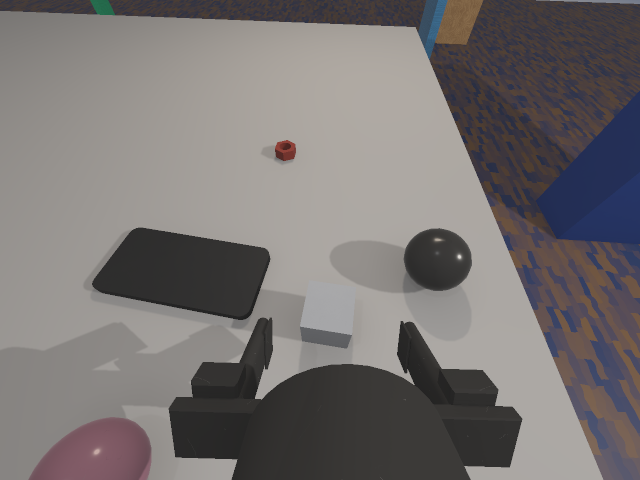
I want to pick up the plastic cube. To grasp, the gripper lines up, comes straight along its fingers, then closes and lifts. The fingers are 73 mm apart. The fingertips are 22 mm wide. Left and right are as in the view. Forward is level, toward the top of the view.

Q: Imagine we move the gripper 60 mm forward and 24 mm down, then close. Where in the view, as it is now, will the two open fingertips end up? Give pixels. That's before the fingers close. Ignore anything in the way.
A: [284, 266] and [377, 268]

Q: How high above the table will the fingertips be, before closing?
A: 52 mm

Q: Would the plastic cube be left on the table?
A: Yes.
